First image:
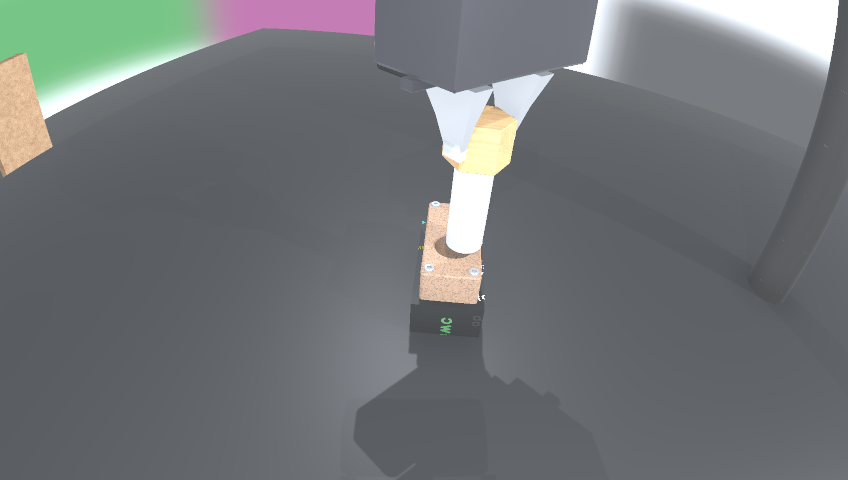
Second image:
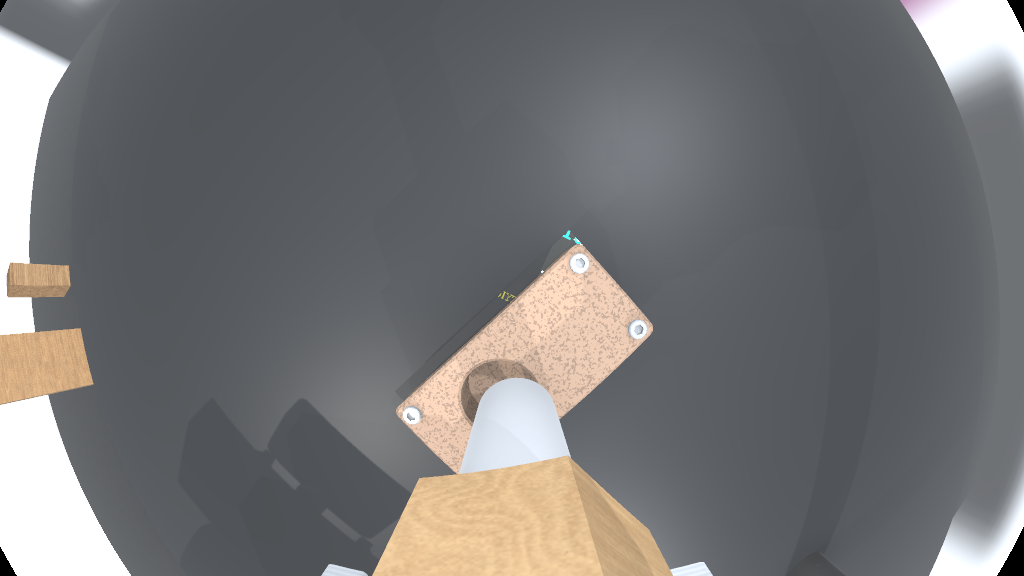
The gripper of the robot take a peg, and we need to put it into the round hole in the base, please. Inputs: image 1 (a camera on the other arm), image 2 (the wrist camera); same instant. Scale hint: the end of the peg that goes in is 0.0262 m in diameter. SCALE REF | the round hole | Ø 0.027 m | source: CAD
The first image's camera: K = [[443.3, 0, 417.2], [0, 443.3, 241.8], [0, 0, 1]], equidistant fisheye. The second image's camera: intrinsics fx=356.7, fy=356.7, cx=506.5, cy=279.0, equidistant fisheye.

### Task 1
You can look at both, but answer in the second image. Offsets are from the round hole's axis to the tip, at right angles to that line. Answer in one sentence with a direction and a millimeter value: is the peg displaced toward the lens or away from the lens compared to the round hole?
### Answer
It is displaced 4.0 mm away from the lens.
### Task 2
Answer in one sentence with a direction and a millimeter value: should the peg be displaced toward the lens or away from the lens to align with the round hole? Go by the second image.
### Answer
It should be displaced 4.0 mm toward the lens.
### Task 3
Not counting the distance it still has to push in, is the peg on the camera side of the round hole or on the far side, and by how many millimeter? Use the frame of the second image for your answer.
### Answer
On the far side, 4.0 mm.
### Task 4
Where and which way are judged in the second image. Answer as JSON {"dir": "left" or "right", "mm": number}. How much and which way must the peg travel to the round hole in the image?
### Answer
{"dir": "left", "mm": 6.0}
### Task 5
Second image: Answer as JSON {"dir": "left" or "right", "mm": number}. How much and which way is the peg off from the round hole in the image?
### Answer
{"dir": "right", "mm": 6.0}
